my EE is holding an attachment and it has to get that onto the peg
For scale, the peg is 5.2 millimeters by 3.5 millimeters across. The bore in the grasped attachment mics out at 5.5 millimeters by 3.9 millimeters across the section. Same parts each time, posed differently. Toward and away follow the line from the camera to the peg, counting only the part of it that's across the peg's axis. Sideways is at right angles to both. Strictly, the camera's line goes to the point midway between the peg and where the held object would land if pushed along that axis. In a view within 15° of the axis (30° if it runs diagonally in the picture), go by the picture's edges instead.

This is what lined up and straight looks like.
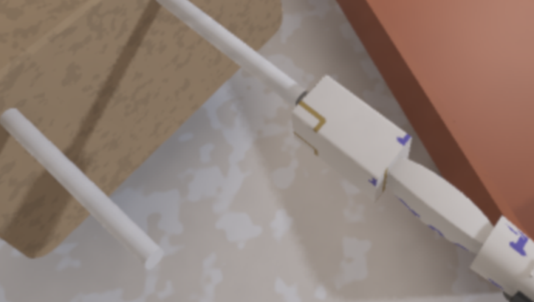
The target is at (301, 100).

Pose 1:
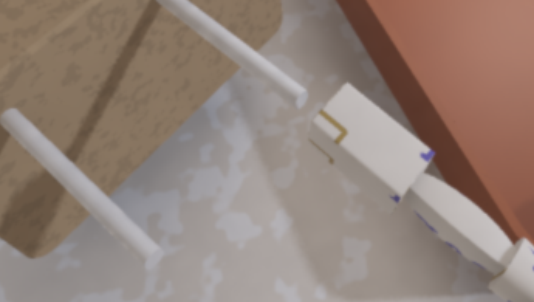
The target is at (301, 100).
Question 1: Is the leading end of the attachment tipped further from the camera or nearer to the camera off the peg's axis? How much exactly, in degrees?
6° nearer

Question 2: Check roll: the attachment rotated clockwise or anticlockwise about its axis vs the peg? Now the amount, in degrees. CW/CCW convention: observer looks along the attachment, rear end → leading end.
1° clockwise

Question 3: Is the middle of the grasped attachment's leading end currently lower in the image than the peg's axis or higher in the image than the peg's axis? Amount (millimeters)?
0.9 mm higher
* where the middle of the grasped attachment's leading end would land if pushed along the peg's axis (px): (299, 92)

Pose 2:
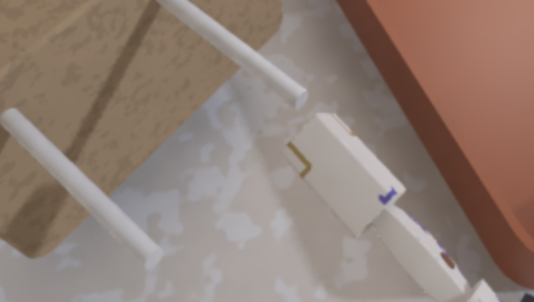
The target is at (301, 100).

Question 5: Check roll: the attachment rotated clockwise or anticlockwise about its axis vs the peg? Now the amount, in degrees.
28° anticlockwise

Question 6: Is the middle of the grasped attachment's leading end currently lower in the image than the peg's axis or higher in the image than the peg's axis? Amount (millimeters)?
4.0 mm lower
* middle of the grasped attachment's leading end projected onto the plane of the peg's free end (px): (289, 117)

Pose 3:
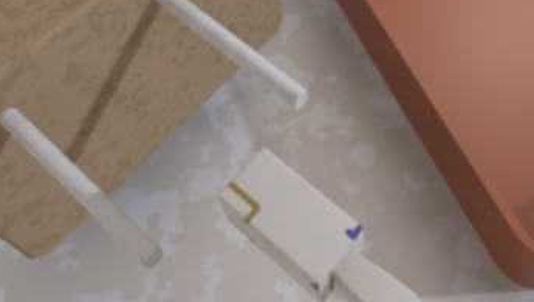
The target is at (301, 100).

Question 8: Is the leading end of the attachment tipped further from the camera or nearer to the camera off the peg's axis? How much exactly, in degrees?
0°

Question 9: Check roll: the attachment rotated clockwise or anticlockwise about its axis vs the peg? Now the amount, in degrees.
0°

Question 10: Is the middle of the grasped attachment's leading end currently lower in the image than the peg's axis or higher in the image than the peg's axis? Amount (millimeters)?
16.9 mm lower
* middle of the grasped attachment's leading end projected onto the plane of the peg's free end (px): (214, 157)

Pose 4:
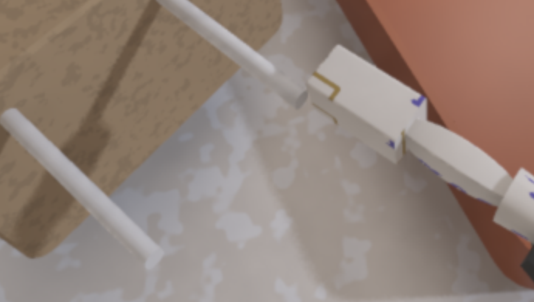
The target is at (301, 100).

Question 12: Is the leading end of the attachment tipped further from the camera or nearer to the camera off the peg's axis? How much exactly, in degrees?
2° further

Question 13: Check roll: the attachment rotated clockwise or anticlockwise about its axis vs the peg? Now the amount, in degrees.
5° anticlockwise

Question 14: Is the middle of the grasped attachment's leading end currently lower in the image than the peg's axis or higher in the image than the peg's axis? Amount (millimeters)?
6.3 mm higher
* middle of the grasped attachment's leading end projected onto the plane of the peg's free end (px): (321, 73)

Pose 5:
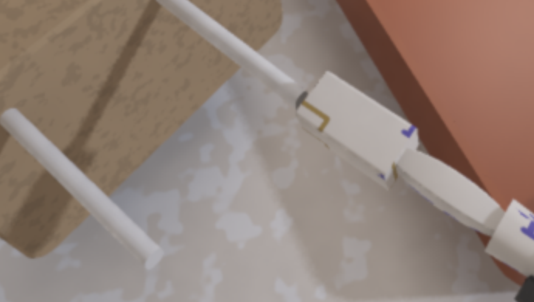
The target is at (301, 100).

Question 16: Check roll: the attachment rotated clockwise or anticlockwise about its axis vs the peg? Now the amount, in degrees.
10° anticlockwise

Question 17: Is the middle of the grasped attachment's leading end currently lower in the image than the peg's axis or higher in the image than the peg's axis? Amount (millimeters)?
1.4 mm higher
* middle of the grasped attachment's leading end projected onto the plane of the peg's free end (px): (305, 94)

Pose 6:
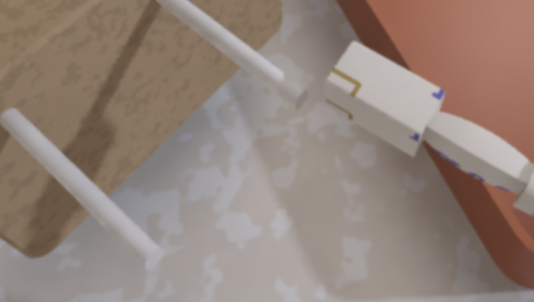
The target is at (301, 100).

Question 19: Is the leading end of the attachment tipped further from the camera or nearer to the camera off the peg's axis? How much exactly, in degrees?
5° nearer

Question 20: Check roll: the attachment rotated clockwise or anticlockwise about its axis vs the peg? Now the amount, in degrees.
1° anticlockwise

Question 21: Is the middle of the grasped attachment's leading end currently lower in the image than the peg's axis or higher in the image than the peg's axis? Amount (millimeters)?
8.4 mm higher
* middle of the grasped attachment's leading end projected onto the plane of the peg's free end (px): (328, 65)

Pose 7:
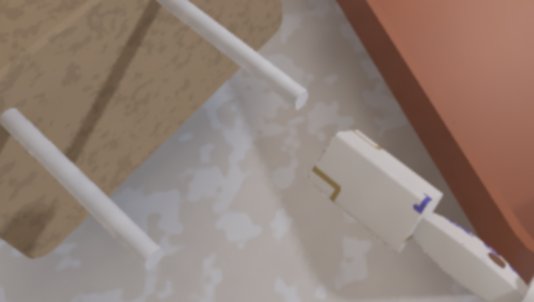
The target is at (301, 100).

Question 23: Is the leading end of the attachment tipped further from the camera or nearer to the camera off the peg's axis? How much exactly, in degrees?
1° further

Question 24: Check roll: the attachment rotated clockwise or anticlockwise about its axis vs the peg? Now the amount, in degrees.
32° anticlockwise

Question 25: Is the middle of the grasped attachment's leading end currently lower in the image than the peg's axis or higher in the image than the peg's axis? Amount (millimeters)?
4.3 mm lower
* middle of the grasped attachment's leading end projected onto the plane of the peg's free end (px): (286, 117)
